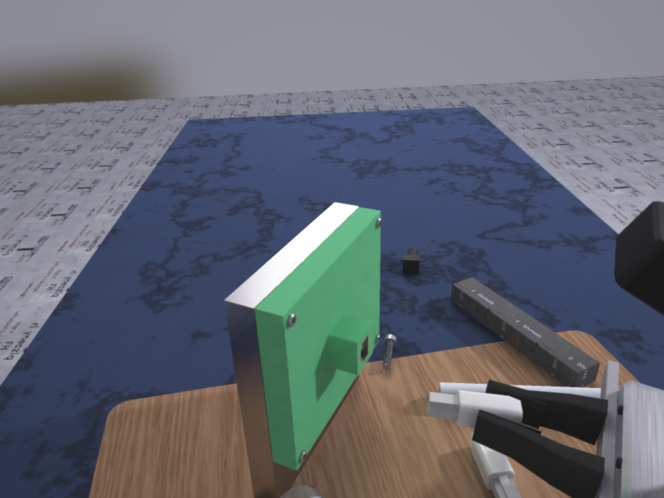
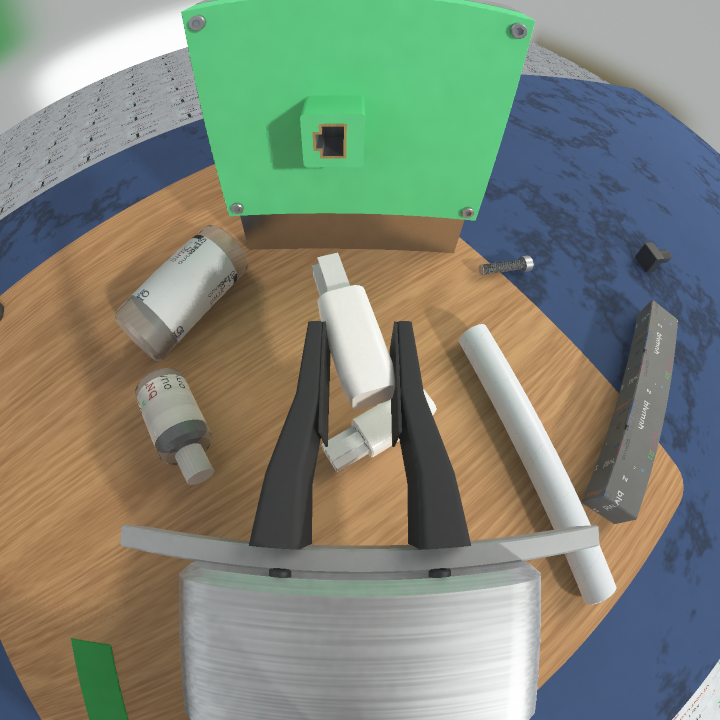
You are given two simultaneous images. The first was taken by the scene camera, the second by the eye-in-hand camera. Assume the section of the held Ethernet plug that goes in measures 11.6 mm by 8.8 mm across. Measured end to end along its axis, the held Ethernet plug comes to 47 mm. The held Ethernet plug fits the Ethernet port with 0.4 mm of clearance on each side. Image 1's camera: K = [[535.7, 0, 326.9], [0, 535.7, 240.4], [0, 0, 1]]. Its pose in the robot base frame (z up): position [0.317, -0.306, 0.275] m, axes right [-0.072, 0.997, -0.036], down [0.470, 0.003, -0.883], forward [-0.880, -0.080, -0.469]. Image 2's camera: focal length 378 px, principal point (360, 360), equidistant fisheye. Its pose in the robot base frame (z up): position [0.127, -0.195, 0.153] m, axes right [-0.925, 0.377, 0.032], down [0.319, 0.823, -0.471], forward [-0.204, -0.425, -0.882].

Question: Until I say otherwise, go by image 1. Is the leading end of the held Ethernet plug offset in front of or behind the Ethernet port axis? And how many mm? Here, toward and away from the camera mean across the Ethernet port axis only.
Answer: 18 mm behind

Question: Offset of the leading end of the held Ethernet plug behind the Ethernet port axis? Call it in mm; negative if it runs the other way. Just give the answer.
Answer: 18

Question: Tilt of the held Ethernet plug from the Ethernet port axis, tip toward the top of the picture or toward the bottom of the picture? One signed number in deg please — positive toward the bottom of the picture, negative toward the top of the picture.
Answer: 9.7

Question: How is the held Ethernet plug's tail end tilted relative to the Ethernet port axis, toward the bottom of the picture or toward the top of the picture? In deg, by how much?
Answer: 9.7 degrees up

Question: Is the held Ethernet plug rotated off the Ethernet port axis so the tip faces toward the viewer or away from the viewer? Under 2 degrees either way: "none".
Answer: Toward

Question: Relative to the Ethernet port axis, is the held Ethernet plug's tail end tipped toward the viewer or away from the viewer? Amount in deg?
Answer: 14.5 degrees away
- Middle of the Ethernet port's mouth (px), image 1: (365, 348)
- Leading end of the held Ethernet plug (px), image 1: (428, 404)
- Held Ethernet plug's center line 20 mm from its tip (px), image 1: (466, 408)
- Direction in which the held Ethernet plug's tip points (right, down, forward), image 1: [-0.99, -0.08, 0.13]
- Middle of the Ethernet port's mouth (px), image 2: (332, 141)
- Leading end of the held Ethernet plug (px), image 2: (328, 265)
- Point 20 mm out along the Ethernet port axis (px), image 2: (329, 171)
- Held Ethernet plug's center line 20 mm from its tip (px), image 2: (345, 315)
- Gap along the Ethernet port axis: 37 mm
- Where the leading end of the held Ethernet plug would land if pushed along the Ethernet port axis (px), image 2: (333, 197)
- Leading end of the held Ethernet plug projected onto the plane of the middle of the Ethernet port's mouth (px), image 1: (365, 384)

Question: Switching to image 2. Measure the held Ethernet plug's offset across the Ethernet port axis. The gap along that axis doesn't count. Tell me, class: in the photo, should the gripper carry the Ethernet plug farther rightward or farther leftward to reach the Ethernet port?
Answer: It should carry it farther leftward.
